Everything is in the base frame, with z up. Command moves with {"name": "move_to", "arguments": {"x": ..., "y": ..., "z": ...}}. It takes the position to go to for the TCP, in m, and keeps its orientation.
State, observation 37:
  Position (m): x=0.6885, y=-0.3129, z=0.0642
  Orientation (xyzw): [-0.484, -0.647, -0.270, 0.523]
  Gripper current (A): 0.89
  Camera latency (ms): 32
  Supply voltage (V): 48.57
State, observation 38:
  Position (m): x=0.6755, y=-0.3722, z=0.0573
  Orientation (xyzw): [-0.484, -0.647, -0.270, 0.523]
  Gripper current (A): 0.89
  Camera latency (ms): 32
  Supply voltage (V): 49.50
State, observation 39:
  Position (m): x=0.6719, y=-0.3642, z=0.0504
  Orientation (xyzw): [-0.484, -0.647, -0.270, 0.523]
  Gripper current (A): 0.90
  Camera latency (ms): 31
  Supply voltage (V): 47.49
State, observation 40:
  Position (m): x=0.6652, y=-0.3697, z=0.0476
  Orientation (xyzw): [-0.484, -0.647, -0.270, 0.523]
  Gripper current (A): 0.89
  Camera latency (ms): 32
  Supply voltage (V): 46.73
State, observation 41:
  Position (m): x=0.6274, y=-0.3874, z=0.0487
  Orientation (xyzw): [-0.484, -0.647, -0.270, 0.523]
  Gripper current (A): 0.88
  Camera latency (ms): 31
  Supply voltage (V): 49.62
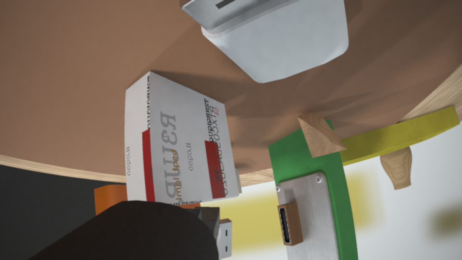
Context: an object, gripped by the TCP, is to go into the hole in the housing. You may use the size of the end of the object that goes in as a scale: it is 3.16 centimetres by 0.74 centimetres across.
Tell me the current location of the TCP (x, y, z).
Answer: x=0.6274, y=-0.3874, z=0.0487
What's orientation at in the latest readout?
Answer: [-0.484, -0.647, -0.270, 0.523]
